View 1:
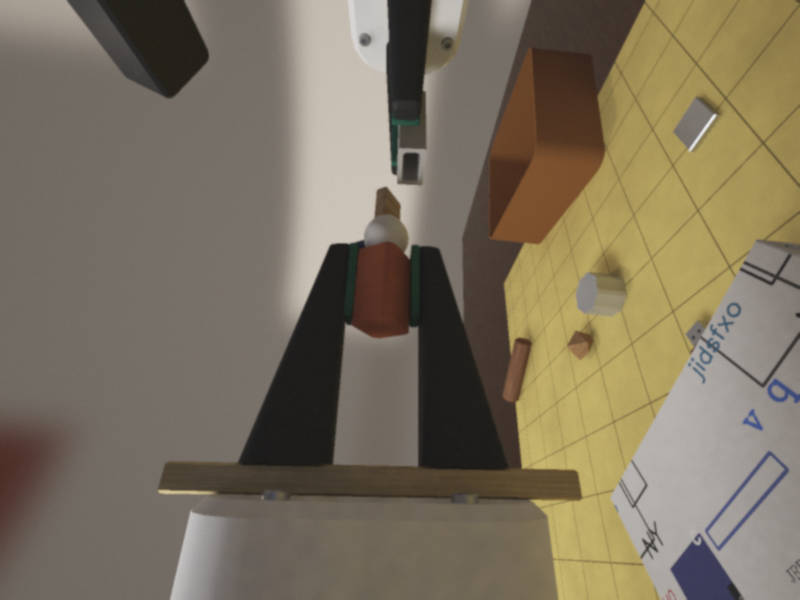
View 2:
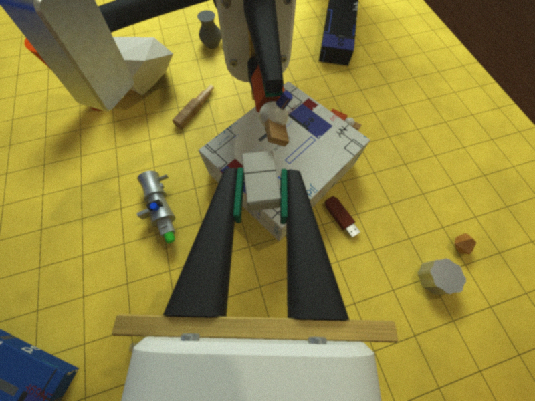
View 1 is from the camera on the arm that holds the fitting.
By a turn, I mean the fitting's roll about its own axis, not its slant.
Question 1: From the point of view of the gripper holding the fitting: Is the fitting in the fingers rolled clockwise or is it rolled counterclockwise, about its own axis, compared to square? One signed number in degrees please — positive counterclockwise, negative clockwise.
30
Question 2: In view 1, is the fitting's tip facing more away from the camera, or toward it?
away
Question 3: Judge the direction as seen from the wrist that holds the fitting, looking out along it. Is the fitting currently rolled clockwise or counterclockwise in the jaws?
counterclockwise
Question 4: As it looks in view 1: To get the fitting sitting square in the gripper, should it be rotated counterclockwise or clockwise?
clockwise
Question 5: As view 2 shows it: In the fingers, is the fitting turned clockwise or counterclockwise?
clockwise
